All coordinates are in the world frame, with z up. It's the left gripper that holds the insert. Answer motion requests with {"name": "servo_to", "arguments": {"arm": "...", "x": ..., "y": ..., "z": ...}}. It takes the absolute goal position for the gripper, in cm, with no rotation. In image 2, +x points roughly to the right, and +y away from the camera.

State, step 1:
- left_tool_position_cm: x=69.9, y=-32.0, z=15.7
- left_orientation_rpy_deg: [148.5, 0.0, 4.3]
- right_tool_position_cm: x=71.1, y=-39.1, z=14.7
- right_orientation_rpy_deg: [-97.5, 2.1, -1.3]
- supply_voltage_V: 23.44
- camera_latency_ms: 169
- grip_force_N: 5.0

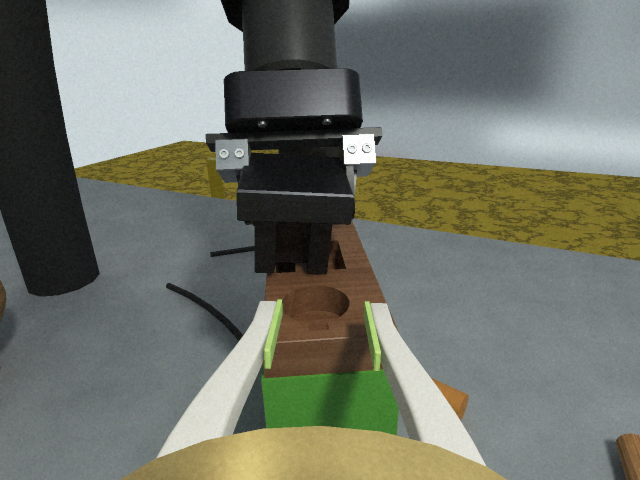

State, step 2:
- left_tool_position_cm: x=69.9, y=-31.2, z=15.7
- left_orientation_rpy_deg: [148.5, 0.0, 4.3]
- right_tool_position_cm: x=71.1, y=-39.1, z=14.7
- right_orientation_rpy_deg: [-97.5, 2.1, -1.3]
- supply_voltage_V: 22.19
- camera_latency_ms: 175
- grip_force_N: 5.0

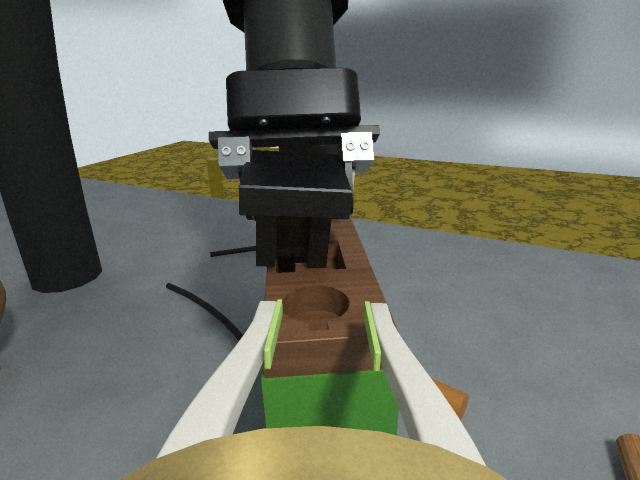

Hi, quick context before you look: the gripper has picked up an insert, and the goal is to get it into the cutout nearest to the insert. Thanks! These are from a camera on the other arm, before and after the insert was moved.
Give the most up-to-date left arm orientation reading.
[148.5, 0.0, 4.3]
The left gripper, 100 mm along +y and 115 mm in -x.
{"name": "servo_to", "arguments": {"arm": "left", "x": 58.4, "y": -21.2, "z": 15.7}}
